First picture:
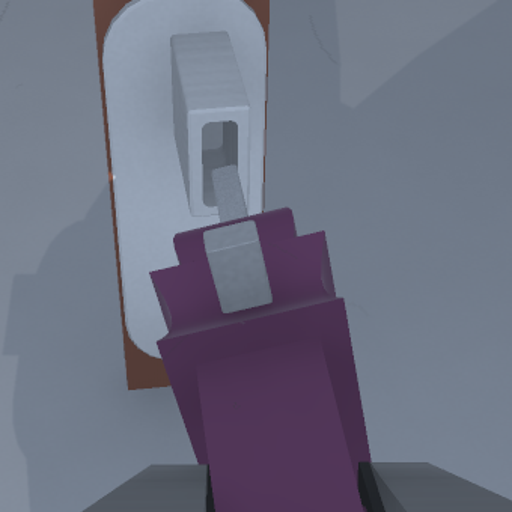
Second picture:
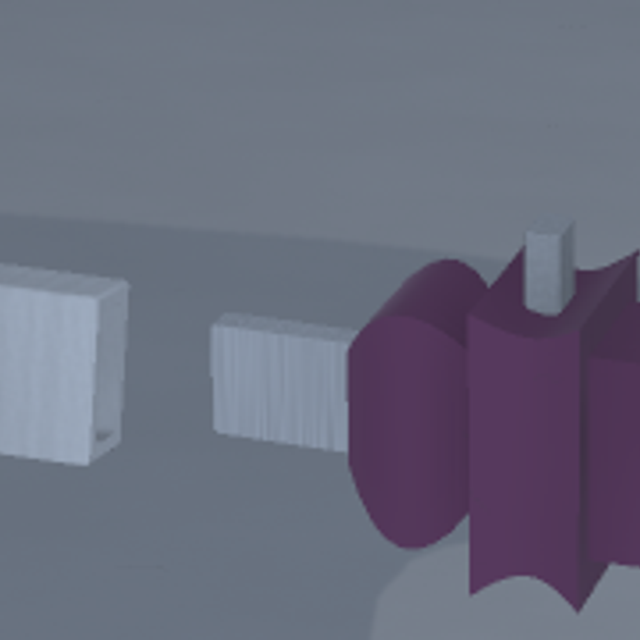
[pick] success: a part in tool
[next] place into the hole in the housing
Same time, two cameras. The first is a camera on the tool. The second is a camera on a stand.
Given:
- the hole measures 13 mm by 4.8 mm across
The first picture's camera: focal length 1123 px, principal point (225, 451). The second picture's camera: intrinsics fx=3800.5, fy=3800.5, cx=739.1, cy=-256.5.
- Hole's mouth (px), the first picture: (220, 165)
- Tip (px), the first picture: (232, 202)
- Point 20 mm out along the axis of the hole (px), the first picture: (242, 256)
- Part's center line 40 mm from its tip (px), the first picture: (277, 430)
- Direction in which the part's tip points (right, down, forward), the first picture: [-0.11, -0.73, 0.68]
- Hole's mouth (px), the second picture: (109, 373)
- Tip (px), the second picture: (218, 372)
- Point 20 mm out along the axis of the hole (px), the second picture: (307, 400)
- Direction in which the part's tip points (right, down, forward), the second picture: [-0.96, -0.09, 0.25]
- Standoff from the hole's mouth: 11.0 mm
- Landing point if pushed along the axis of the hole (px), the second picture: (110, 357)
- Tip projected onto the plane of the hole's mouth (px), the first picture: (220, 154)
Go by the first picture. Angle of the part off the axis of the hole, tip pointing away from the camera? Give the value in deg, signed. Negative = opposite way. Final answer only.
0
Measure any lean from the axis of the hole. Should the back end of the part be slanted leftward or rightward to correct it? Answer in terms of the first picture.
It should be slanted rightward.
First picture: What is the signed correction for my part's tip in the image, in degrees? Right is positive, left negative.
-2°
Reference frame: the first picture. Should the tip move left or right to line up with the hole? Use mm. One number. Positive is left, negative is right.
0.3
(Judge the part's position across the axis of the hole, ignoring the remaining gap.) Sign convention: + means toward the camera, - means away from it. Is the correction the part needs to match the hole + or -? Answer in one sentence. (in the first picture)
The correction is -.
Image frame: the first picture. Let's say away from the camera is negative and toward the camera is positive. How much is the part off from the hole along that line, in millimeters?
+1.5 mm
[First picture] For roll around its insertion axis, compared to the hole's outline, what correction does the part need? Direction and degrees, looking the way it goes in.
Clockwise 12°
